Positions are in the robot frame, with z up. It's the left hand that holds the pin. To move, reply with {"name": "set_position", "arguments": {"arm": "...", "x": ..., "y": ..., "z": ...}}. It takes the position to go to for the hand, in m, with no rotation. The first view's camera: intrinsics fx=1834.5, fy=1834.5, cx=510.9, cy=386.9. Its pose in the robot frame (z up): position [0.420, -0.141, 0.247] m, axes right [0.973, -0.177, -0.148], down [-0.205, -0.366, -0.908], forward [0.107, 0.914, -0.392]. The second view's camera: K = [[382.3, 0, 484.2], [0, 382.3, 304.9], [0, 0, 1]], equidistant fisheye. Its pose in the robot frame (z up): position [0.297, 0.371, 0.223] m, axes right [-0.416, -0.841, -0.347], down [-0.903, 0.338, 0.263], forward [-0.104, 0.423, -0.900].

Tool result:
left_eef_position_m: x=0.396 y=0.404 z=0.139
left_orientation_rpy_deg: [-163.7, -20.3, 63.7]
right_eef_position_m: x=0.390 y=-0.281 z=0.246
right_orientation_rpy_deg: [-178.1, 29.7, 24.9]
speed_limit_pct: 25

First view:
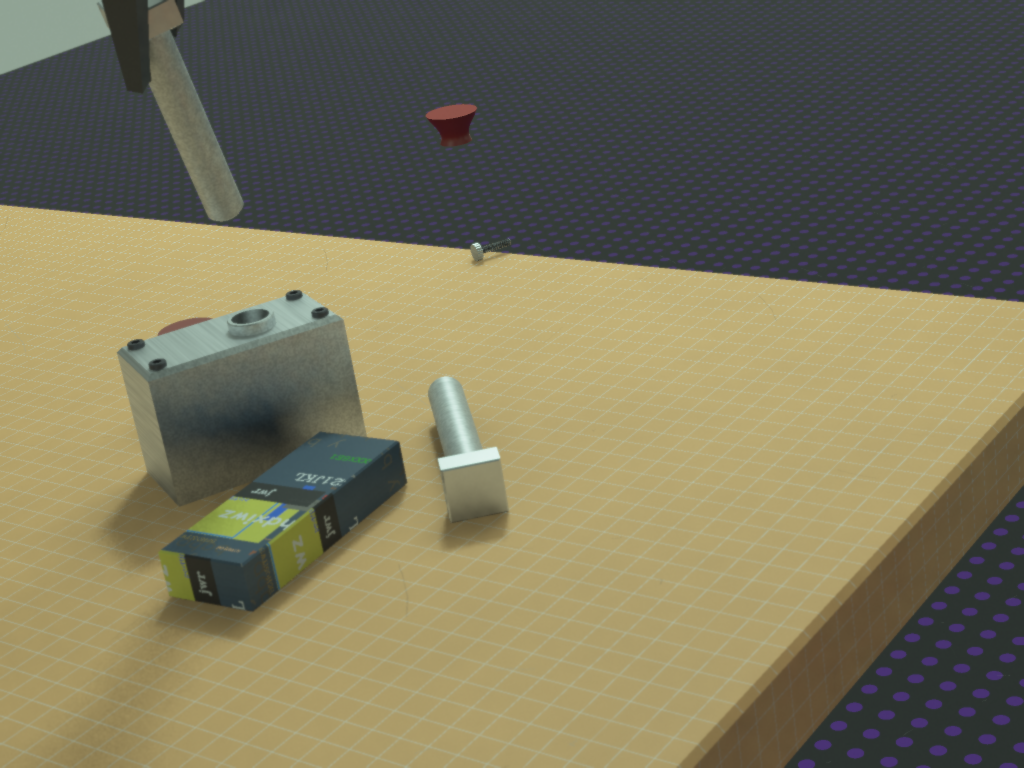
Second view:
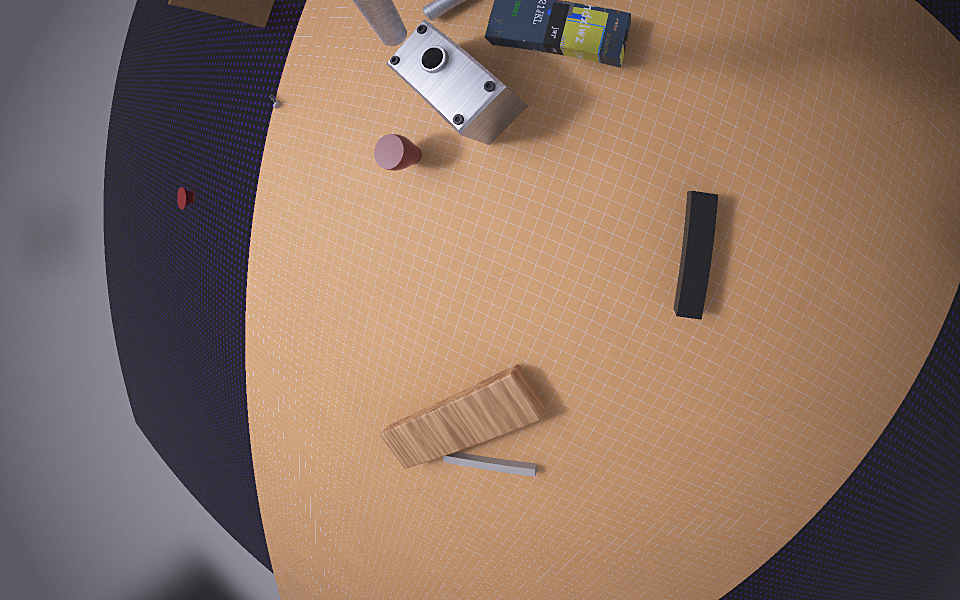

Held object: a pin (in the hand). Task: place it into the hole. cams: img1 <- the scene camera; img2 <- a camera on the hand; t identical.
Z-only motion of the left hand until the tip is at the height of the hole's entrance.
{"name": "set_position", "arguments": {"arm": "left", "x": 0.396, "y": 0.404, "z": 0.103}}
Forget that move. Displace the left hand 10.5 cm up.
{"name": "set_position", "arguments": {"arm": "left", "x": 0.396, "y": 0.404, "z": 0.244}}
